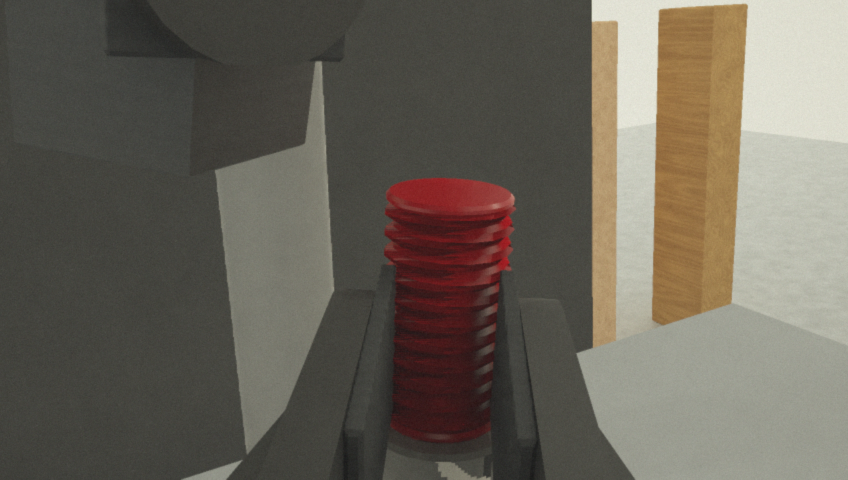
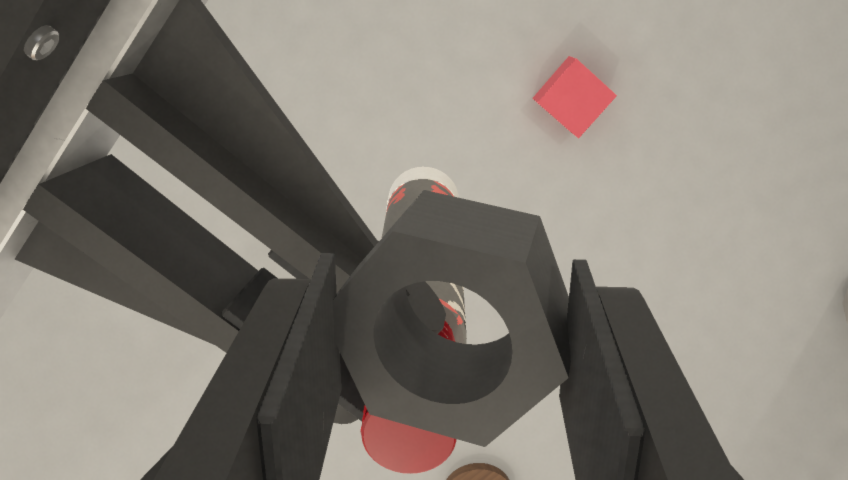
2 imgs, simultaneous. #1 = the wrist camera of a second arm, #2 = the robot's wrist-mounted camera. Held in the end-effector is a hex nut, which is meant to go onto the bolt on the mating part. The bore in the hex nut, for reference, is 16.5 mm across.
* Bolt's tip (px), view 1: (450, 191)
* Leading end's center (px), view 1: (158, 116)
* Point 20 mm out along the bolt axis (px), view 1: (458, 16)
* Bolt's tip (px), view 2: (408, 437)
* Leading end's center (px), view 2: (465, 290)
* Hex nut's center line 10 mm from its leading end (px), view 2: (448, 328)
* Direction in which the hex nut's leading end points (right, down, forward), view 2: [0.25, -0.40, 0.88]
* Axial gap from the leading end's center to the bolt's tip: 9.4 mm
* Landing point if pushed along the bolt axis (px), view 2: (463, 260)
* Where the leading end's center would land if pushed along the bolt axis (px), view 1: (165, 207)
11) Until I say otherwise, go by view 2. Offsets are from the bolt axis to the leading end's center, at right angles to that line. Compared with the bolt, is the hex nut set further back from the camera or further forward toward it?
Further forward
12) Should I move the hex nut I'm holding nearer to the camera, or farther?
I should move it farther.
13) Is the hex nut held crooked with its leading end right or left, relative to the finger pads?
Right
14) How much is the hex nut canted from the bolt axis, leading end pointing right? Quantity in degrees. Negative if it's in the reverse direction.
13
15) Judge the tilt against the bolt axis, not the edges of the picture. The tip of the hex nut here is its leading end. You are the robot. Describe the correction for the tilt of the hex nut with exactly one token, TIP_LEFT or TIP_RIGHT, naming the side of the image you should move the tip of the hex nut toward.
TIP_LEFT
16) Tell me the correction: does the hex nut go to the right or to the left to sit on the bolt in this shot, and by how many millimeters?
To the left, 7.9 millimeters
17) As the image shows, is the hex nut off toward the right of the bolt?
Yes
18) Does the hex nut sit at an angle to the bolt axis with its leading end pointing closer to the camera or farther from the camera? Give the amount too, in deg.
Closer, 1°
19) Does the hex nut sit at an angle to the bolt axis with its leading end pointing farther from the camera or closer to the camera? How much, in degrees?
Closer, 1°
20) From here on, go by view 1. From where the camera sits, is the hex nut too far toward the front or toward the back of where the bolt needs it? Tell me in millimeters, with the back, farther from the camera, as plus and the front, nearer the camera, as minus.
-7.6 mm
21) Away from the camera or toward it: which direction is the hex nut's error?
Toward the camera.
